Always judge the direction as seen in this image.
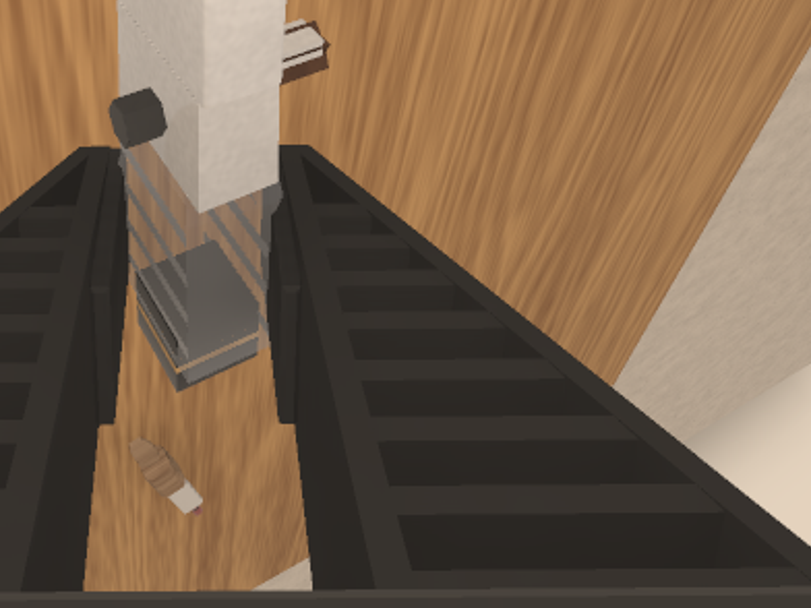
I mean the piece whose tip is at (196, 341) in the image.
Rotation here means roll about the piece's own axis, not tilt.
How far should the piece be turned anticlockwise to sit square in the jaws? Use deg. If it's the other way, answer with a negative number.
-27
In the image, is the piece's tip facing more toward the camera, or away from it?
away
